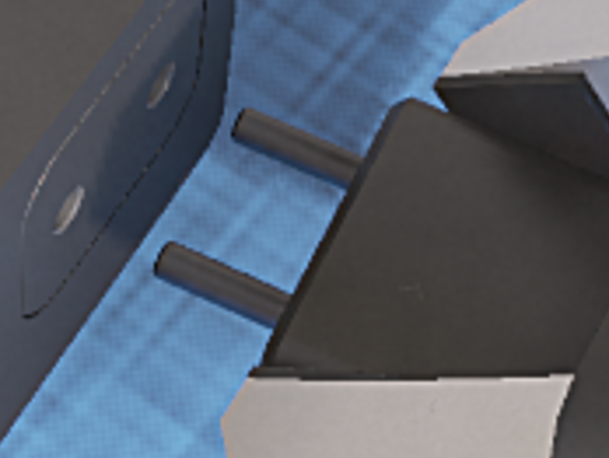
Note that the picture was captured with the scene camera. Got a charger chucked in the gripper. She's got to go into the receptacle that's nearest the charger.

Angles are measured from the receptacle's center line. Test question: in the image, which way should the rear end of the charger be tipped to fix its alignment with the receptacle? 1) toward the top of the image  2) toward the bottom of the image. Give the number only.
2

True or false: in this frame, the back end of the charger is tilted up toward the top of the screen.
True

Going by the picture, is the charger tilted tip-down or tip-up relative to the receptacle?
tip-down

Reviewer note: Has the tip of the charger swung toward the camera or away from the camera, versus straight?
The tip has swung 2° toward the camera.
